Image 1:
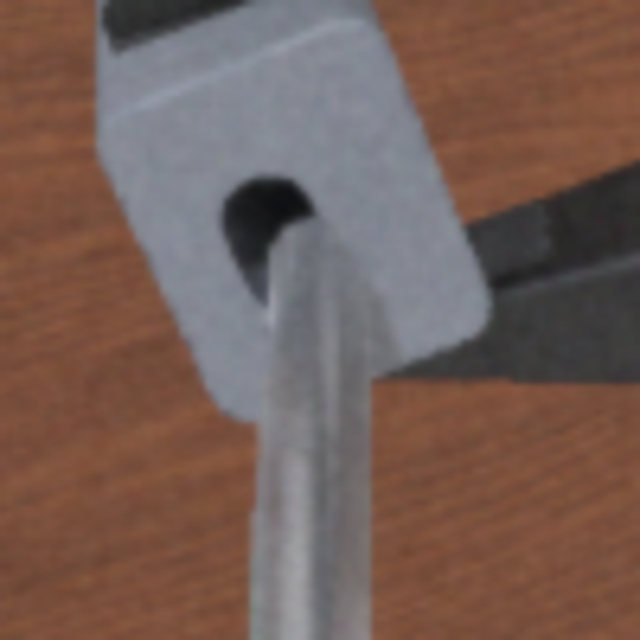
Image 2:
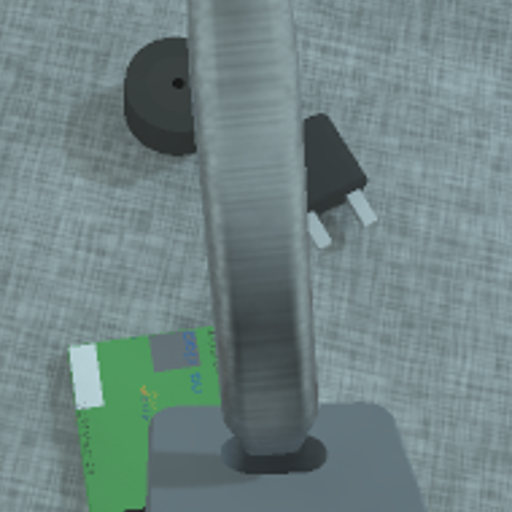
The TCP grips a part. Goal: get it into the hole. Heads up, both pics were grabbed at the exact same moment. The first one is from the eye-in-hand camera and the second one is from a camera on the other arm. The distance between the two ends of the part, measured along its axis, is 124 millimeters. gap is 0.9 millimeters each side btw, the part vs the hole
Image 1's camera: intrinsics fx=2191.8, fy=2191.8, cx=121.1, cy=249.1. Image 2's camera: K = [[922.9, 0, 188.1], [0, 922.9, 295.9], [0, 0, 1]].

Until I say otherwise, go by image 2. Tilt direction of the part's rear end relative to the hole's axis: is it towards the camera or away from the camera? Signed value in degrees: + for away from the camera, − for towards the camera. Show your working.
If it were straight, the part would be seen about 53° from end-on
It's seen about 61° from end-on
Its rear end leans 61 - 53 = 8° away from the camera, so its leading end points towards the camera
Answer: 8

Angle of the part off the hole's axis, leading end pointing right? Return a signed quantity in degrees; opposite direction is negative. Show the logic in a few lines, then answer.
Leading end at [272, 446]
30 mm back along its center line: [252, 177]
If it were straight, that would be at [281, 189]
The difference has a component of 30.5 px left
At about 10.43 px/mm, that's 30.5 / 10.43 = 2.9 mm
Its rear end leans asin(2.9 / 30) = 6° that way, so its leading end points right
Answer: 6

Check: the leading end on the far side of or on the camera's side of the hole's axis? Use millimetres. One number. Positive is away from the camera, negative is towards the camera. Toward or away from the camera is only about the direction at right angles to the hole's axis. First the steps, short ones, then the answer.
Image 2: leading end at [272, 446], hole at [273, 452]
Image 1: leading end at [323, 251], hole at [278, 244]
Let g be the gap along the axis, d the offset away from image 2's camera, and s the offset to the right in image 2
s ≈ -0.1 mm
In image 2 it looks 0.6 mm out along the axis: 0.79 g + 0.61 d = 0.6
In image 1 it looks 3.2 mm across the axis (right is positive): -1.0 d - 0.08 s = 3.2
Solving: g = 3.2 mm, d = -3.2 mm
Answer: -3.2
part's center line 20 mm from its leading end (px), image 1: [317, 400]
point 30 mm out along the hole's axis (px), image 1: [315, 423]
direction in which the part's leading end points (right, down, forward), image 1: [0.10, -0.52, 0.85]
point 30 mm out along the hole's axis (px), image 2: [282, 209]
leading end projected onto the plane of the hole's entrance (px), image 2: [272, 470]
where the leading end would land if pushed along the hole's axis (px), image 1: [318, 234]

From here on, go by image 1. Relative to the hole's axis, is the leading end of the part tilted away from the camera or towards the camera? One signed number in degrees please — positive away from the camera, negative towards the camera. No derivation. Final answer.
-6

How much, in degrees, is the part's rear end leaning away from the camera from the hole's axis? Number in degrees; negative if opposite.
6
